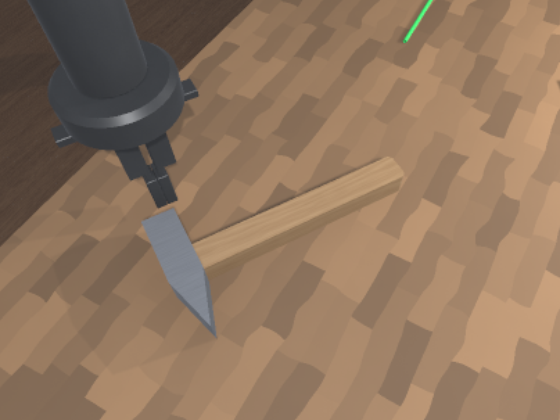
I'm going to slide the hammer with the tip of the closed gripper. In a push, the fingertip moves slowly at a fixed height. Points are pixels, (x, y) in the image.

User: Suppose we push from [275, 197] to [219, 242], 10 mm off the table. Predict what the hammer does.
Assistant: It slides, and turns clockwise by about 15° (seen from above).
